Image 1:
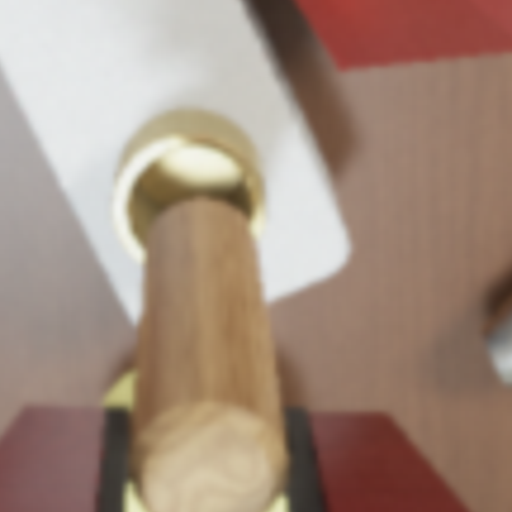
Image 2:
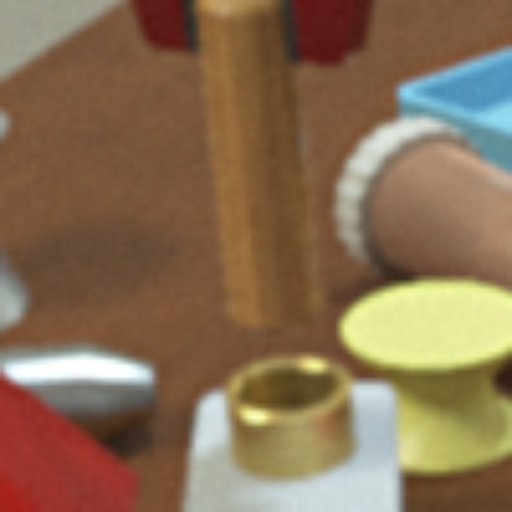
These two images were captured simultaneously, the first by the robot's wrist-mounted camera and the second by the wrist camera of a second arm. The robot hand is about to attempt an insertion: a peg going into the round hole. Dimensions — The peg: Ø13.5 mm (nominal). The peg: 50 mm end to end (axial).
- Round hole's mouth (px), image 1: [190, 209]
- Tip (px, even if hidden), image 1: [201, 250]
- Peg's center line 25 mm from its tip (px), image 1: [204, 346]
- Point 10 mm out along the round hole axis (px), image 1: [190, 241]
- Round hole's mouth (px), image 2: [287, 386]
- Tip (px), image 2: [275, 314]
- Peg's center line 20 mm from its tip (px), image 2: [263, 190]
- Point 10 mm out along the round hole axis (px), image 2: [282, 327]
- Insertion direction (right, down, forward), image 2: [0.05, 0.88, 0.47]
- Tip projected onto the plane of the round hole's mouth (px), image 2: [281, 384]
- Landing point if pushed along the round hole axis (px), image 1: [199, 212]
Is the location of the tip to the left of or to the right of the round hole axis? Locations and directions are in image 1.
Right
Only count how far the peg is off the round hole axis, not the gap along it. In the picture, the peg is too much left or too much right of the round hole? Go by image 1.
Too much right
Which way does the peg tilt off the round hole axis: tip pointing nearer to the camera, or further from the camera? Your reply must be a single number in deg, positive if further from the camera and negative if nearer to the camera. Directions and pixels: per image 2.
+1
